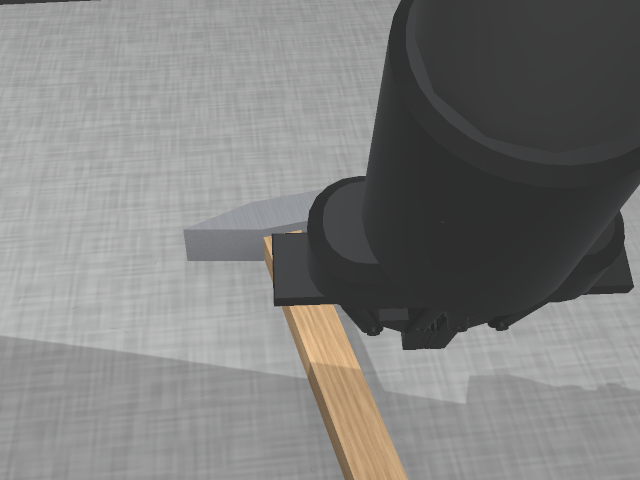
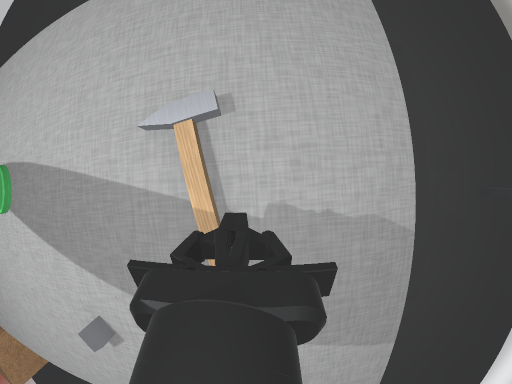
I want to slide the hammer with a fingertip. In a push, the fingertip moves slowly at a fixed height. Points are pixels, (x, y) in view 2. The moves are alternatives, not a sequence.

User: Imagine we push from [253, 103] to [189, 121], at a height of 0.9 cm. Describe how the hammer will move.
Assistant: It slides along with almost no turn.

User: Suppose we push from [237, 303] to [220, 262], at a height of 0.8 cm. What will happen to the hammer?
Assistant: It slides along with almost no turn.
